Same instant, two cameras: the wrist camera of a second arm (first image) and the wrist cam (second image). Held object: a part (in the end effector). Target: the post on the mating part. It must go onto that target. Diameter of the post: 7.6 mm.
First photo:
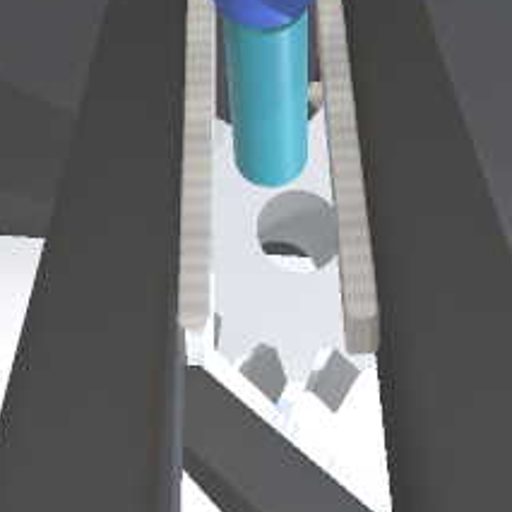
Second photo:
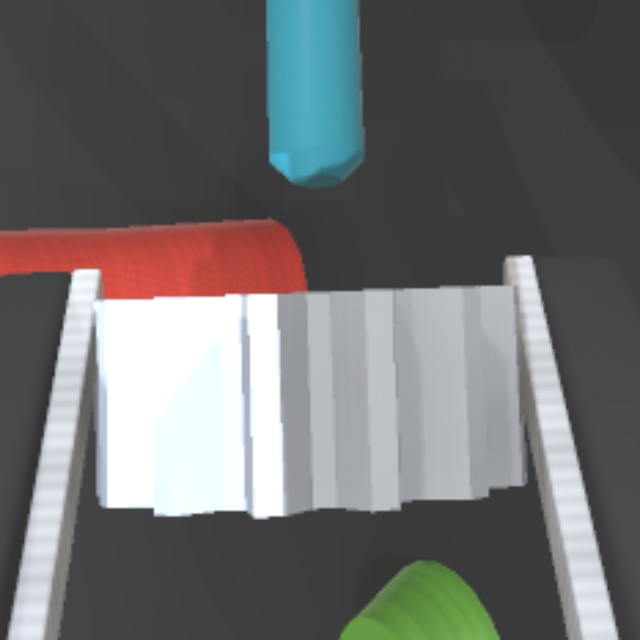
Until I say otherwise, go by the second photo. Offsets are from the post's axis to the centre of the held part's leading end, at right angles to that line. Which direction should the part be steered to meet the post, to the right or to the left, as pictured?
It should be steered to the right.

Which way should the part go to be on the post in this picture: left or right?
right

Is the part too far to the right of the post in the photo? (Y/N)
N

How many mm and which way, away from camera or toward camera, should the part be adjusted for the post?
3.6 mm away from the camera.

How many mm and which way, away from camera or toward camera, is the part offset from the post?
3.6 mm toward the camera.

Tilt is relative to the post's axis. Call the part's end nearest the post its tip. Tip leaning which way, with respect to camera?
Toward the camera.
